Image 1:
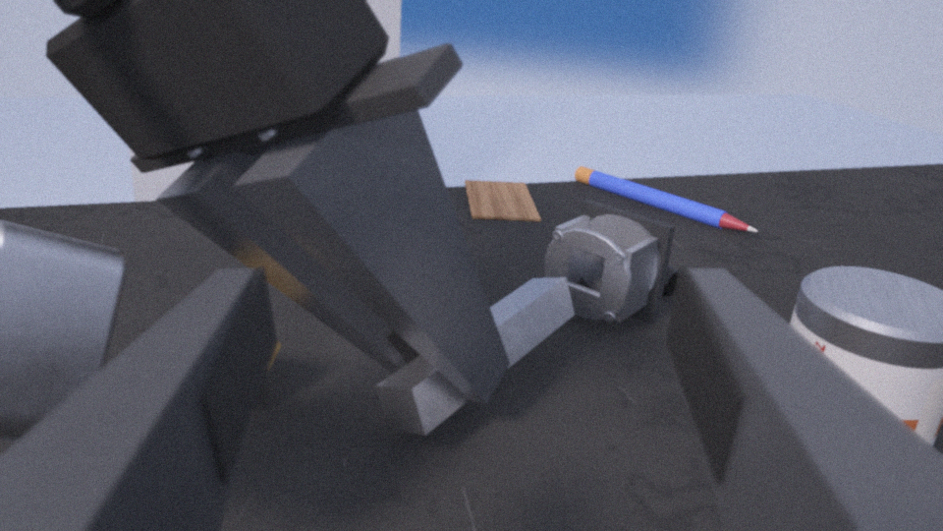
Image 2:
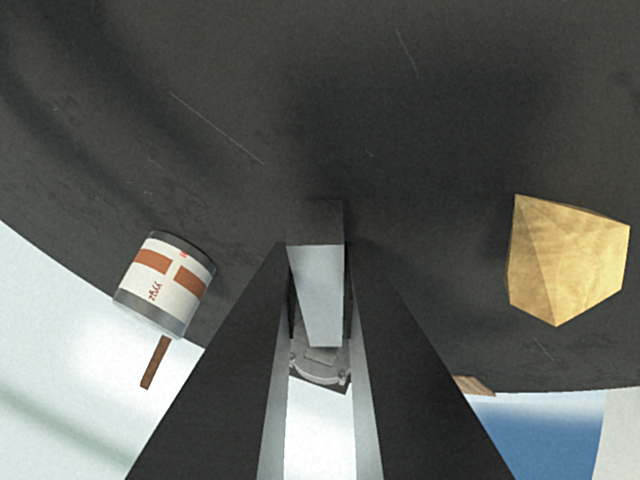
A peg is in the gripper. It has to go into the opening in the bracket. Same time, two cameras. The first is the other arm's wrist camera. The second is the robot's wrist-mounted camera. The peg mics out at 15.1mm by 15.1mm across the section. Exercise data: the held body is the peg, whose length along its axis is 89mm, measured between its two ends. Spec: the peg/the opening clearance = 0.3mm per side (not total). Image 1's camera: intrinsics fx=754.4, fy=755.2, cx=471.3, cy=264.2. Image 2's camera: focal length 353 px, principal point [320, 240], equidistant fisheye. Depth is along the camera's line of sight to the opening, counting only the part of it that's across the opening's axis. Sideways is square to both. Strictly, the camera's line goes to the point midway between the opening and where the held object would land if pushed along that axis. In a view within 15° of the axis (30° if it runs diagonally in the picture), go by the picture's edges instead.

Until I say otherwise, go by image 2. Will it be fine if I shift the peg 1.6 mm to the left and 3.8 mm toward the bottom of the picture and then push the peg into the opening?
No. Tilt the peg's tail end 5 deg toward the bottom of the picture, pivoting on its tip. Roll it 20 deg clockwise, as seen from its tail end. Then make that move, and slide it straight in.
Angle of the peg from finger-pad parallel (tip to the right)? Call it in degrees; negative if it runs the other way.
3
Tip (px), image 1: [553, 296]
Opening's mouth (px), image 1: [584, 271]
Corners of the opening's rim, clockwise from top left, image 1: [570, 247], [604, 259], [598, 295], [565, 282]
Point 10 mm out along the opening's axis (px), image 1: [571, 278]
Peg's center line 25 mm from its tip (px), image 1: [517, 322]
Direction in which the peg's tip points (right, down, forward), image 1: [0.59, -0.35, 0.73]
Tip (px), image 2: [326, 331]
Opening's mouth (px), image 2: [323, 348]
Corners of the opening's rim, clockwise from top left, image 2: [314, 330], [341, 339], [331, 366], [304, 356]
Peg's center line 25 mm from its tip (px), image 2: [324, 312]
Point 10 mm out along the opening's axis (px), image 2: [322, 344]
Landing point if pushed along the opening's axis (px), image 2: [326, 341]
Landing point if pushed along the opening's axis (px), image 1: [582, 280]
